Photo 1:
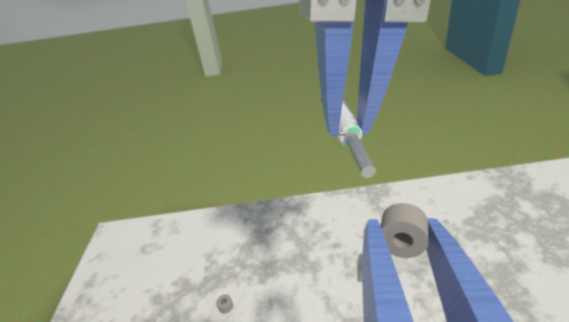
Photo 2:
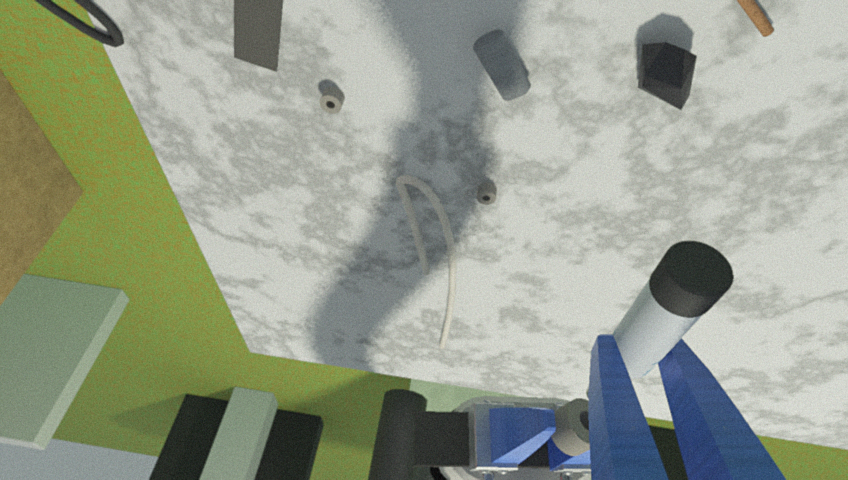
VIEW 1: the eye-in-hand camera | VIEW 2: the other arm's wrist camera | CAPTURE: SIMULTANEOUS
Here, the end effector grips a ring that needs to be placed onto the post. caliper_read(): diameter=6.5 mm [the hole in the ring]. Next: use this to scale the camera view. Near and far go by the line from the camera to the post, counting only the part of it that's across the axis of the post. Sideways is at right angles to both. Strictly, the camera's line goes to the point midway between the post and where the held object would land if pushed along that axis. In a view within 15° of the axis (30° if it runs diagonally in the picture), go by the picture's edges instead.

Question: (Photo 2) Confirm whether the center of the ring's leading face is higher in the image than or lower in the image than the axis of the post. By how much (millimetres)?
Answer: higher, 0.6 mm

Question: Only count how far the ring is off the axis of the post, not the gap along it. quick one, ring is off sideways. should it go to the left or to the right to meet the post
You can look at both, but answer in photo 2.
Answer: to the left

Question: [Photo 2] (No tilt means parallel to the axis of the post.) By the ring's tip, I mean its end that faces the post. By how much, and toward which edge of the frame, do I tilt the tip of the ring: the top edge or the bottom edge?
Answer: 5° toward the bottom edge

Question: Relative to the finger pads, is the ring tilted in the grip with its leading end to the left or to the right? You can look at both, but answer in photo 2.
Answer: right

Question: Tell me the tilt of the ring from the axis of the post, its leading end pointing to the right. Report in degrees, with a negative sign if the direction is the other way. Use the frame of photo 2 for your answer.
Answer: 26

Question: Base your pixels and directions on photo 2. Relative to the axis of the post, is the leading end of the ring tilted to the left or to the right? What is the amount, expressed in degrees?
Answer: right, 26°
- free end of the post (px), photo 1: (368,171)
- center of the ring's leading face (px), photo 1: (404,220)
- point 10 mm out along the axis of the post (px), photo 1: (376,188)
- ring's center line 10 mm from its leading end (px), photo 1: (402,239)
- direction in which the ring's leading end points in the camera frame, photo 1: [0.32, -0.48, 0.81]
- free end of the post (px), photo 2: (597,394)
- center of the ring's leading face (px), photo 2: (588,420)
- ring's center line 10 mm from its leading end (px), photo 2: (568,431)
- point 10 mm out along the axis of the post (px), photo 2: (588,405)
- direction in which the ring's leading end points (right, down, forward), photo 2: [0.44, -0.59, -0.68]
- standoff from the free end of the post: 27.0 mm
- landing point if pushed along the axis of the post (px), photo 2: (612,392)
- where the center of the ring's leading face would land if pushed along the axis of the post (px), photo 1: (378,172)
